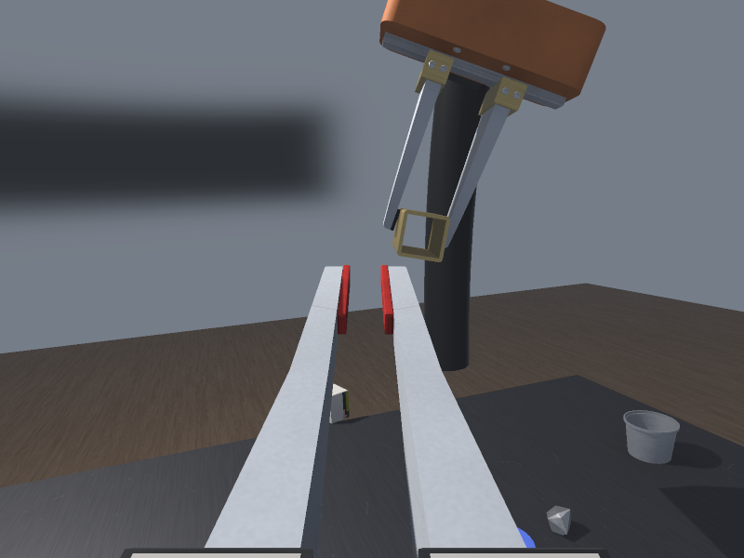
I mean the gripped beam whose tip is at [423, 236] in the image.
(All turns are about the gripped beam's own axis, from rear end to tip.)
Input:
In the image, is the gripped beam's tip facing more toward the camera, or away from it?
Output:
Toward

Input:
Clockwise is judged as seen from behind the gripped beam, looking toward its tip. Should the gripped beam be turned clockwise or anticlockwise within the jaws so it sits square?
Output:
Anticlockwise
